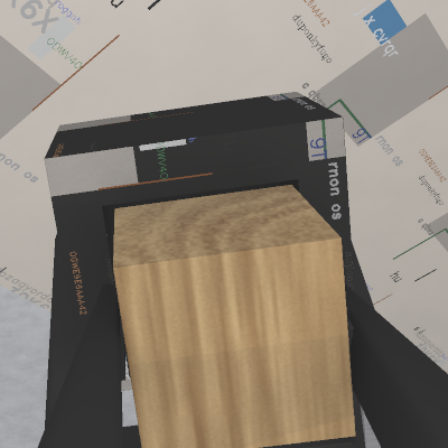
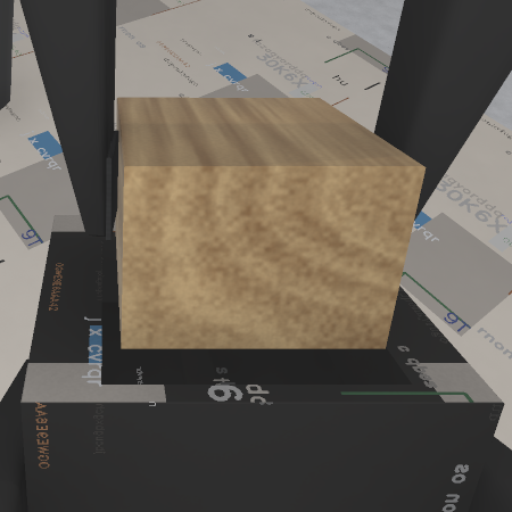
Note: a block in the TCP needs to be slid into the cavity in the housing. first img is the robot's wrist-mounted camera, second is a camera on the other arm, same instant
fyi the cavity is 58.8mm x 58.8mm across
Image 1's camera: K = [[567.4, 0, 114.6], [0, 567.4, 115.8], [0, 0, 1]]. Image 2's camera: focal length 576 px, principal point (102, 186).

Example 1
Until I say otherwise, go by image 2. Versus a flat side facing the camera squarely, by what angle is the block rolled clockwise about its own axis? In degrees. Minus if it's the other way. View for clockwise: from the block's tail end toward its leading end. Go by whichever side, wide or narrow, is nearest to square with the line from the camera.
-14
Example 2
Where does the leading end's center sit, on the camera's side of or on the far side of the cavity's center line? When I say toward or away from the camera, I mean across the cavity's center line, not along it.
Far side
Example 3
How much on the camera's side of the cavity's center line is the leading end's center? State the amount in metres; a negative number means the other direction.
-0.0031
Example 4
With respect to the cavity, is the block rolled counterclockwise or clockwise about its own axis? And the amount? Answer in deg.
0°
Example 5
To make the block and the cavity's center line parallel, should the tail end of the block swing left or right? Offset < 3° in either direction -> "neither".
neither
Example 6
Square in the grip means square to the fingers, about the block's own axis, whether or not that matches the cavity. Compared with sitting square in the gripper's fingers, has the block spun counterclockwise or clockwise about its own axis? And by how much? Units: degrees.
7° counterclockwise
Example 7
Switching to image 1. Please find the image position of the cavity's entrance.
(210, 282)
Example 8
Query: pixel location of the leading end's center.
(212, 277)
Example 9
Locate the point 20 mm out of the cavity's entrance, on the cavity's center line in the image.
(221, 318)
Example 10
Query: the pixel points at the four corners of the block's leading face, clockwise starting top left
(114, 208), (291, 184), (305, 343), (138, 364)
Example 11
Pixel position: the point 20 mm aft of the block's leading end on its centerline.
(224, 313)
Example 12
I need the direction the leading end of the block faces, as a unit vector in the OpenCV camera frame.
[0.01, -0.20, 0.98]
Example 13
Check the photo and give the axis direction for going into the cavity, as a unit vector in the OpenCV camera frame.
[0.01, -0.21, 0.98]
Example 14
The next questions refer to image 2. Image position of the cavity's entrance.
(226, 297)
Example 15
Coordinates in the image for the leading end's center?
(226, 280)
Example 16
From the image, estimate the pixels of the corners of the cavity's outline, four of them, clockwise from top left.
(101, 239), (309, 239), (412, 384), (101, 384)
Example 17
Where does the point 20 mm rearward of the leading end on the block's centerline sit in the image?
(233, 203)
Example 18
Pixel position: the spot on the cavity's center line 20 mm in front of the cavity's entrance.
(233, 221)
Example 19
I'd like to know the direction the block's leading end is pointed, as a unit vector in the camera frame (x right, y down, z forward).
[0.00, 0.93, 0.37]
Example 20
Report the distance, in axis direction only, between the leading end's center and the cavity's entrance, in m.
0.0028
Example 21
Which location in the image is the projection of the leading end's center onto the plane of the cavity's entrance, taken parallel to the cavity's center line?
(225, 290)
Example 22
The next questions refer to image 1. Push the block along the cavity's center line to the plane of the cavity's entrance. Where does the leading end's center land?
(210, 273)
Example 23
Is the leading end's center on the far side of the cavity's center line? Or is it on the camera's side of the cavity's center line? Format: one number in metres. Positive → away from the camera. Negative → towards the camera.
-0.0029
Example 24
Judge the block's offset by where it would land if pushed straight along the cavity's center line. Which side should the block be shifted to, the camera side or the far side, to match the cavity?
The far side, 2.9 mm.
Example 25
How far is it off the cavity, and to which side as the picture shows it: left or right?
1.1 mm to the right
